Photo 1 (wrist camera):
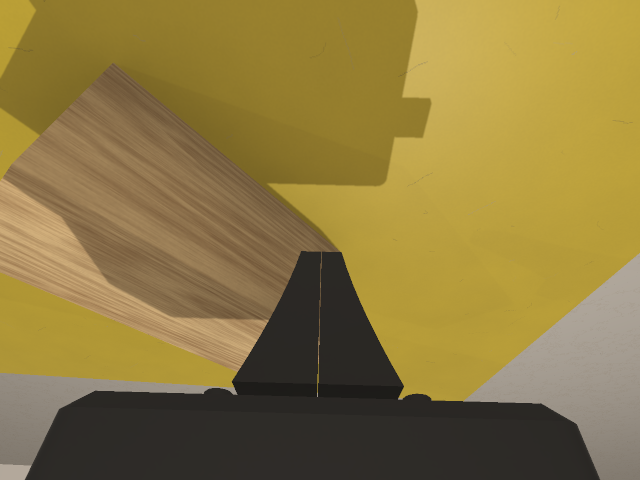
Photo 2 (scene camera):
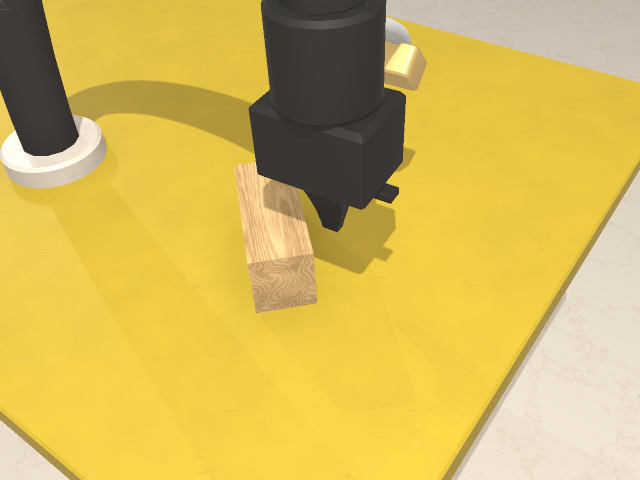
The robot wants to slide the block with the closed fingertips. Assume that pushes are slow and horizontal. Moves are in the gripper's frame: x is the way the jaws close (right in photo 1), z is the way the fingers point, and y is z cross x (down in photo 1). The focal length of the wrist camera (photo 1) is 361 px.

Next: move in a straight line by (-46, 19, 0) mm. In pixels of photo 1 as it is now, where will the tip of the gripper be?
(186, 289)

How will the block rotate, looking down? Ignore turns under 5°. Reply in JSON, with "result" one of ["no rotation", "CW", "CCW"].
{"result": "CW"}
